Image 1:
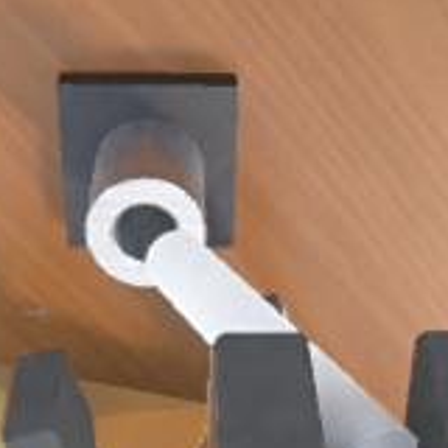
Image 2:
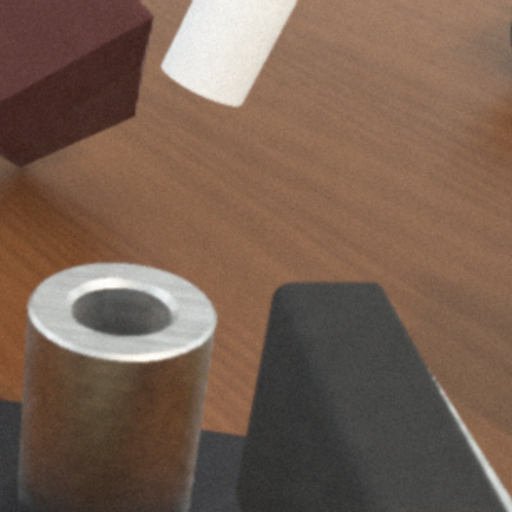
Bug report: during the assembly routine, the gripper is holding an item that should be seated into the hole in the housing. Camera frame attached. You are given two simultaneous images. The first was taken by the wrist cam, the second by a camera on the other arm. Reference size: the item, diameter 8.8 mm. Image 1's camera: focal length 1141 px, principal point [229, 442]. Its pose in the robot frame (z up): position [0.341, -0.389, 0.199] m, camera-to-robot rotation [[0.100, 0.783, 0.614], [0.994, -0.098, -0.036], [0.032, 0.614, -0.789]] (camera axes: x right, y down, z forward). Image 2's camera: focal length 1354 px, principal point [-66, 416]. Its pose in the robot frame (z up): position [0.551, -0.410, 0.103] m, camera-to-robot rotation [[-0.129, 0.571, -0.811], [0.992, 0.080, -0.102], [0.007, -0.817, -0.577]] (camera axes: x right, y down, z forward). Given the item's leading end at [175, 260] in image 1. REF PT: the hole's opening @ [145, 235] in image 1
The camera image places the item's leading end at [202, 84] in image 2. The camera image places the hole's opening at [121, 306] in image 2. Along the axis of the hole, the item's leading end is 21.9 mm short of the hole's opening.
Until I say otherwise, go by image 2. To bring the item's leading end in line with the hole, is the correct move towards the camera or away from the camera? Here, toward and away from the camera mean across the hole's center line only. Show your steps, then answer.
Image 2: leading end at [202, 84], hole at [121, 306]
Image 1: leading end at [175, 260], hole at [145, 235]
Let g be the gap along the axis, d the offset away from image 2's camera, and s the offset to the right in image 2
s ≈ 5.5 mm
In image 2 it looks 22.5 mm out along the axis: 0.86 g + 0.5 d - 0.01 s = 22.5
In image 1 it looks 3.3 mm out along the axis: 0.46 g - 0.88 d - 0.12 s = 3.3
Solving: g = 22.1 mm, d = 7.1 mm
So: Towards

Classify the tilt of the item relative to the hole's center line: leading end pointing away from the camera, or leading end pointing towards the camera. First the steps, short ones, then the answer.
If it were straight, the item would be seen about 69° from end-on
It's seen about 77° from end-on
Its rear end leans 77 - 69 = 8° away from the camera, so its leading end points towards the camera
So: Towards

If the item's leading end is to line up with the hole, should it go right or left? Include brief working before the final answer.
Leading end at [202, 84], hole at [121, 306]
Gap along the axis ≈ 21.9 mm
Pushed straight in, it lands at [177, 278]
Its miss has a component of 52.1 px right
Scale that way ≈ 9.53 px/mm
Offset = 52.1 / 9.53 = 5.5 mm
So: Left

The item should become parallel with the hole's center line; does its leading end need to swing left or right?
Right
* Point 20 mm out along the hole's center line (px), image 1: [142, 298]
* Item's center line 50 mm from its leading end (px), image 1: [328, 413]
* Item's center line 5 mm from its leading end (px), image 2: [226, 37]
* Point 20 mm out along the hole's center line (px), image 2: [140, 126]
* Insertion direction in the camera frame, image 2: [-0.01, 0.82, 0.58]
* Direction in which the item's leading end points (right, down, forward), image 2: [-0.37, 0.79, 0.49]
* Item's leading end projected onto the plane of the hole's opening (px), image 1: [176, 193]

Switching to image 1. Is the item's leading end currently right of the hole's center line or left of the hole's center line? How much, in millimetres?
Right, 4.6 mm
